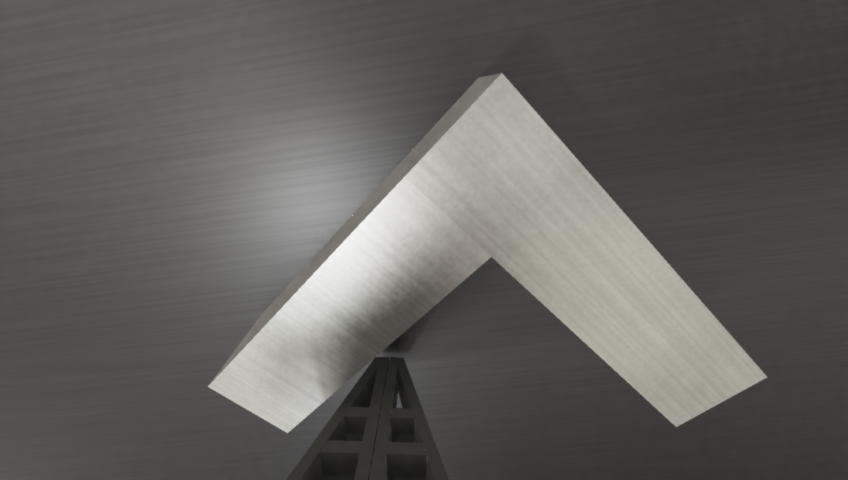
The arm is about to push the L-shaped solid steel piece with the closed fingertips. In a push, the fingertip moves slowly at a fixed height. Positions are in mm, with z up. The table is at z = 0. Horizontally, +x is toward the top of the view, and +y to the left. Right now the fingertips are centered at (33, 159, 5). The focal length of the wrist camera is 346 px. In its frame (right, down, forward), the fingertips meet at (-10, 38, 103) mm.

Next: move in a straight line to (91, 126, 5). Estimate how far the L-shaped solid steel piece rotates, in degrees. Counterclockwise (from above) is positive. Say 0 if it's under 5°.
0

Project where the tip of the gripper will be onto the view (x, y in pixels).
(524, 178)
